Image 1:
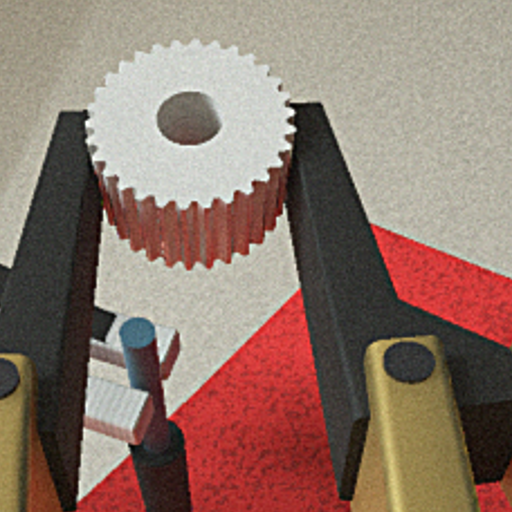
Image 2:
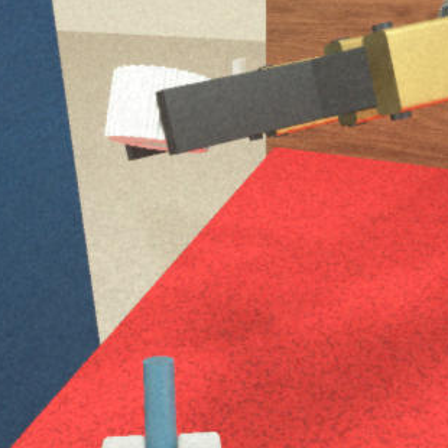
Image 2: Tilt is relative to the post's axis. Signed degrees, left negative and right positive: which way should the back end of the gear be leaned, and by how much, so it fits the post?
-10°

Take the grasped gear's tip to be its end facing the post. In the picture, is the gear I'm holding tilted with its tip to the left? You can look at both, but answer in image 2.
Yes

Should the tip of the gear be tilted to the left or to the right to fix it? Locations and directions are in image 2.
The tip should be tilted to the right.

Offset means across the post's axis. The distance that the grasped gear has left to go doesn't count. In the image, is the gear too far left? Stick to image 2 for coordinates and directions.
No

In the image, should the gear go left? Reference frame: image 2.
Yes

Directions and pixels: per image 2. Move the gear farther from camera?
No

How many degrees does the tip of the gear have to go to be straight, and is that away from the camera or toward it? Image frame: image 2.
3°, away from the camera
